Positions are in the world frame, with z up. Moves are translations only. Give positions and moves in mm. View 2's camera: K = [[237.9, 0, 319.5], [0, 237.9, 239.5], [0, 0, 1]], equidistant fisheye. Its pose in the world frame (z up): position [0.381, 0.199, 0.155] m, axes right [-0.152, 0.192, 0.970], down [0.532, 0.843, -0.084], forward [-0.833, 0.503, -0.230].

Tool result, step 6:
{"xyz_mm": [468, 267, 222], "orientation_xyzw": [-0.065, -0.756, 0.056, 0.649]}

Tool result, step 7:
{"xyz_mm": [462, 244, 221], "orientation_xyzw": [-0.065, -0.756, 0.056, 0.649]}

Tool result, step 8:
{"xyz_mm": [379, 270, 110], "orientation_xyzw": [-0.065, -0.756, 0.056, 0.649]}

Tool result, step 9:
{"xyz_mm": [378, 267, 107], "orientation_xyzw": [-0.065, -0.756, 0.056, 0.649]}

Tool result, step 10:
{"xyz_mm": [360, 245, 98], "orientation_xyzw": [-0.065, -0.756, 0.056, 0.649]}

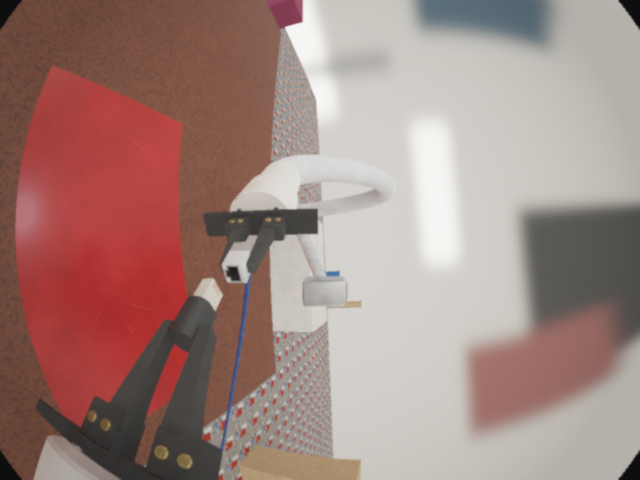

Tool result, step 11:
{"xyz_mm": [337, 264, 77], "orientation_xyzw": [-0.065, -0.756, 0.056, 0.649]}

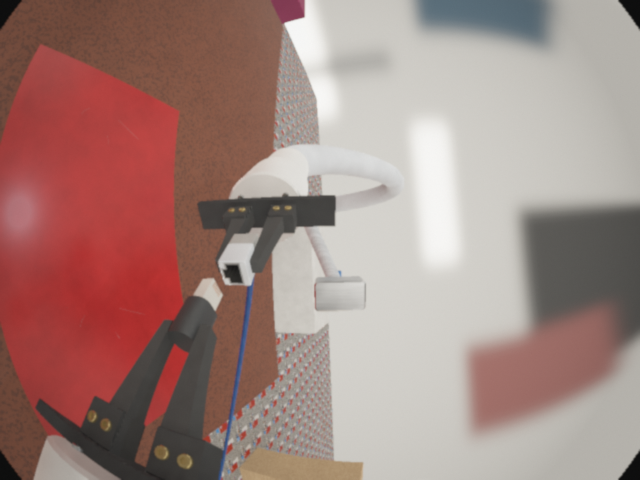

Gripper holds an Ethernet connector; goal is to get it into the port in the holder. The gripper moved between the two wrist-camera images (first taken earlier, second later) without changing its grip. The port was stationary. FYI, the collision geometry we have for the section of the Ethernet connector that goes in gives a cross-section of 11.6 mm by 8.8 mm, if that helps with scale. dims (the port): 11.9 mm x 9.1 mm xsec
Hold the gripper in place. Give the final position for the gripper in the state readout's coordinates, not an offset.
[337, 264, 77]
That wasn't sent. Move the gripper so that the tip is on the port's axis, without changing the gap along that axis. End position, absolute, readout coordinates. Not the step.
[335, 259, 91]
